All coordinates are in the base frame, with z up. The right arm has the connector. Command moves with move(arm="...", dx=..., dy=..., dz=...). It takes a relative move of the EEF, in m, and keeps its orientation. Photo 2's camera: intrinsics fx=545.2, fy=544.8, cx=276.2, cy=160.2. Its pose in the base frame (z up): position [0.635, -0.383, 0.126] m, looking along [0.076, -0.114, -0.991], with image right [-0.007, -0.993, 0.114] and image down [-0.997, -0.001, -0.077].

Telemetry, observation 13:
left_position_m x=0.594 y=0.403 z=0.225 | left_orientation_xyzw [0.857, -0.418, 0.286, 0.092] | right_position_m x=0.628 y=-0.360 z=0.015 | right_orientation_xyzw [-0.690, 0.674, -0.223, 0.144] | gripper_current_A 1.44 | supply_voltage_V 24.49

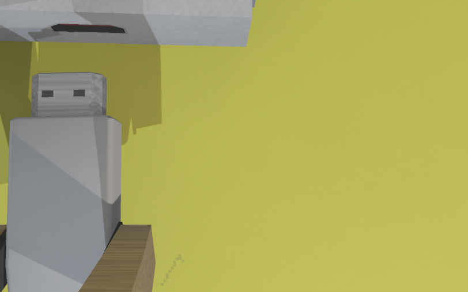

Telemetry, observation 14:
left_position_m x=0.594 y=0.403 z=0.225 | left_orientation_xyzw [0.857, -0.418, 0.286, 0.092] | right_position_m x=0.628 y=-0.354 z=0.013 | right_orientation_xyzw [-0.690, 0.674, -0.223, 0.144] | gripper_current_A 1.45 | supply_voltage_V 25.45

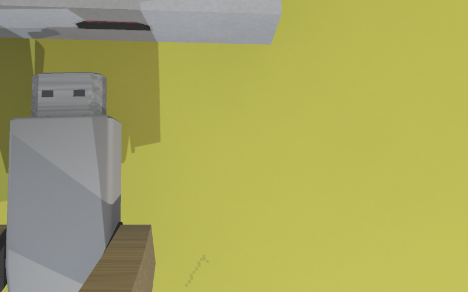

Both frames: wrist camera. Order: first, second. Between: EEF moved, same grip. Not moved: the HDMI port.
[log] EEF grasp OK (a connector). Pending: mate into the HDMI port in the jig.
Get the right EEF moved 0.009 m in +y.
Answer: move(arm="right", dx=0.000, dy=0.009, dz=0.000)

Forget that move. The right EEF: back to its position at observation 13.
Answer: move(arm="right", dx=0.000, dy=-0.006, dz=0.002)
